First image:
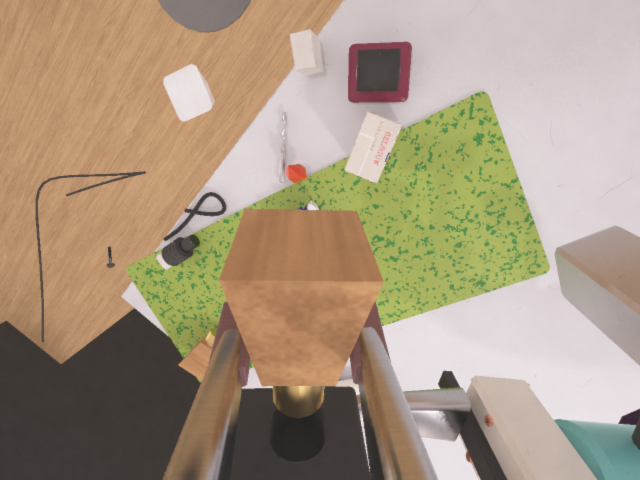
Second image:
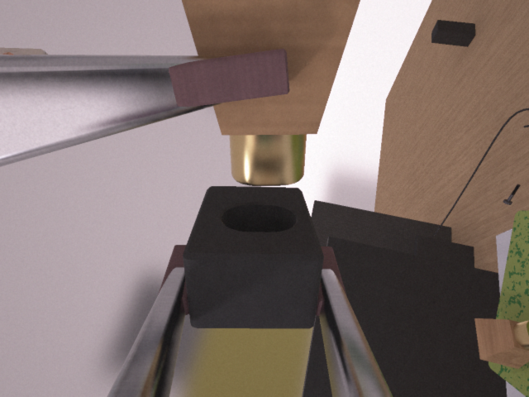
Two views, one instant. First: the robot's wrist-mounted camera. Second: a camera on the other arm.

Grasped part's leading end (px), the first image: [298, 389]
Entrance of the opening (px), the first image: [298, 425]
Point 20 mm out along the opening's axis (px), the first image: [297, 388]
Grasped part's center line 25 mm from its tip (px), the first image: [299, 338]
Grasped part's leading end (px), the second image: [267, 175]
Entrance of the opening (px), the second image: [259, 215]
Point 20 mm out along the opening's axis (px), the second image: [260, 165]
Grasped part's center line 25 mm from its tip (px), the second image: [268, 101]
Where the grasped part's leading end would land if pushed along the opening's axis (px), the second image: [266, 216]
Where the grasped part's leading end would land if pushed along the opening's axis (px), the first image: [298, 419]
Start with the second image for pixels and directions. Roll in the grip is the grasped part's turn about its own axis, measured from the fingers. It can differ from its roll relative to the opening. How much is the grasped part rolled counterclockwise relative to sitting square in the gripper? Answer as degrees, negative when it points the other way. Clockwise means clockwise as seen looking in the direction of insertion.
0
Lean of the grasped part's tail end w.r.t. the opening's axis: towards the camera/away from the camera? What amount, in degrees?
1 deg towards
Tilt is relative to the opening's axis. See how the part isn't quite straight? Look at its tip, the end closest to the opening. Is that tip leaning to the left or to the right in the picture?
Right
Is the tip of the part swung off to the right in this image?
Yes.
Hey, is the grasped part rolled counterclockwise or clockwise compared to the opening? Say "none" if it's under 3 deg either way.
none
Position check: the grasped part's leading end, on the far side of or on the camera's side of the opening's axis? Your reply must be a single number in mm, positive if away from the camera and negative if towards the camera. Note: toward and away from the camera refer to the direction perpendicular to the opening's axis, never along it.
-0.1
